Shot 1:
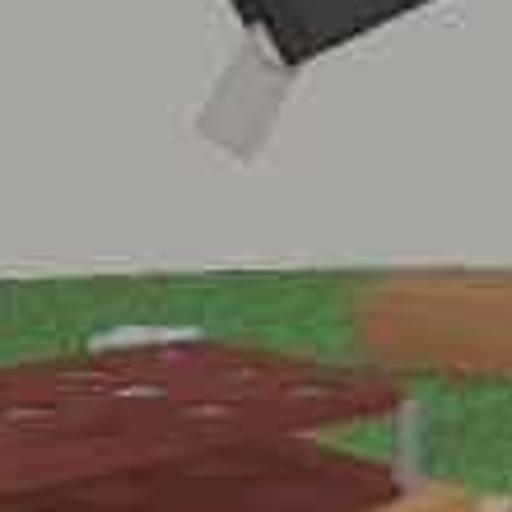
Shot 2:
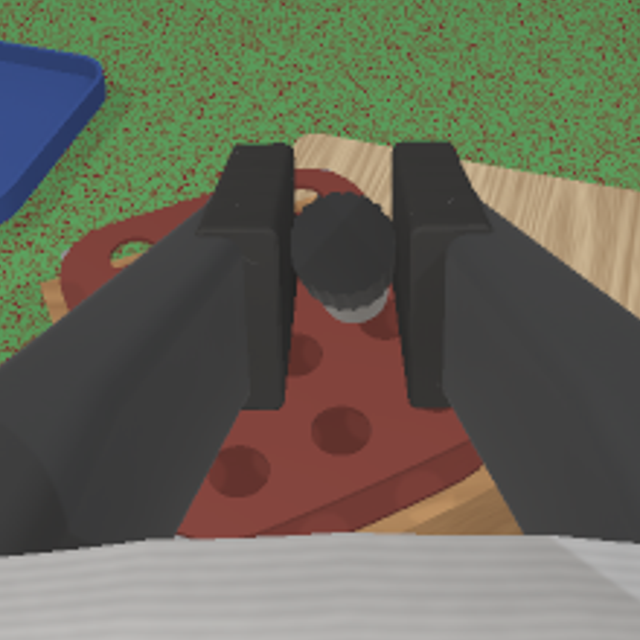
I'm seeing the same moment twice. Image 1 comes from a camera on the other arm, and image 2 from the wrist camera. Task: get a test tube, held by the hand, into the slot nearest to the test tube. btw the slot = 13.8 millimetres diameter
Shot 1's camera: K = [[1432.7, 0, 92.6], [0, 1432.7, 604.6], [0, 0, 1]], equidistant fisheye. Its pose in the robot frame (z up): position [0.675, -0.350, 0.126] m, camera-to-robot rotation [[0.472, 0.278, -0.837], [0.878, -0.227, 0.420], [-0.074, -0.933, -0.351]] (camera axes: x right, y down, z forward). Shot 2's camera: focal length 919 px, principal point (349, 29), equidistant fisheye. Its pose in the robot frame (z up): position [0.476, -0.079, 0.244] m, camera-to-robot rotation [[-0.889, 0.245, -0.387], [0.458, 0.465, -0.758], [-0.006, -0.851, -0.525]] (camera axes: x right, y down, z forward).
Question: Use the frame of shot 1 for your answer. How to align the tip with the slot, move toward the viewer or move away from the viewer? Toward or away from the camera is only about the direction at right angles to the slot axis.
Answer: toward
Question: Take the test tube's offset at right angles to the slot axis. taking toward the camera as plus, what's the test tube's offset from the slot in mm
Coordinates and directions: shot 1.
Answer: -3.0 mm
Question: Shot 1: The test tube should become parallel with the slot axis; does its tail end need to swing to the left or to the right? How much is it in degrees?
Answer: left, 32 degrees
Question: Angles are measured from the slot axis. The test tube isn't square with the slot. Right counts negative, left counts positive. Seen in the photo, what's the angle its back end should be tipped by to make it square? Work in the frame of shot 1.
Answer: 32°
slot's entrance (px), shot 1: (239, 368)
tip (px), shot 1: (222, 144)
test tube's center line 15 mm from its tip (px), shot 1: (256, 82)
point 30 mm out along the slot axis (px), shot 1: (231, 228)
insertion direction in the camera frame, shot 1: [0.07, 0.93, 0.35]
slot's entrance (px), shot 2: (341, 430)
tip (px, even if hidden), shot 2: (354, 291)
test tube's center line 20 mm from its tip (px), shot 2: (348, 270)
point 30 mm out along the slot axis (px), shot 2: (339, 350)
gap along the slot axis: 47.7 mm
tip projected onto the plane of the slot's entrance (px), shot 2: (354, 428)
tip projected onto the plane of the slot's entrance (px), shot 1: (234, 366)
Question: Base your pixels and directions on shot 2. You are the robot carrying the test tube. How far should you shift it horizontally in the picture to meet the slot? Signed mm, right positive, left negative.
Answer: -3.0 mm
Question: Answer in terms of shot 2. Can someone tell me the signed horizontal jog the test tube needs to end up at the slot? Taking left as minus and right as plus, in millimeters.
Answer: -3.0 mm
